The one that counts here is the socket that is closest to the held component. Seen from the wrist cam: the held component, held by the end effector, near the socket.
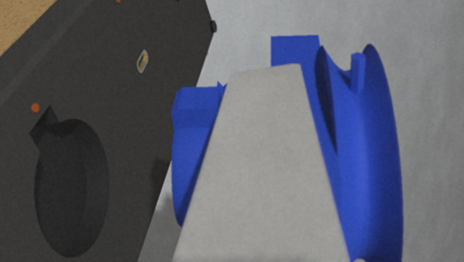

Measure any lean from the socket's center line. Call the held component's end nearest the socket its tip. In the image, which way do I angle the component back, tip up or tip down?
Tip down
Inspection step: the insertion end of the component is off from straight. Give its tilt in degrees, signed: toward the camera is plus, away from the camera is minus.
10°
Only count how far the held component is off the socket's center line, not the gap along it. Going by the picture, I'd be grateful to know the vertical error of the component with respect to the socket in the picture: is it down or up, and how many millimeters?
Up, 2 mm
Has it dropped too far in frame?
No
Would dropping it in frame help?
Yes
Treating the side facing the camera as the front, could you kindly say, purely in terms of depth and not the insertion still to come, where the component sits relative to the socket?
Behind it
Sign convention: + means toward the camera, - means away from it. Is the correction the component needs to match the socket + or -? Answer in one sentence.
The correction is +.
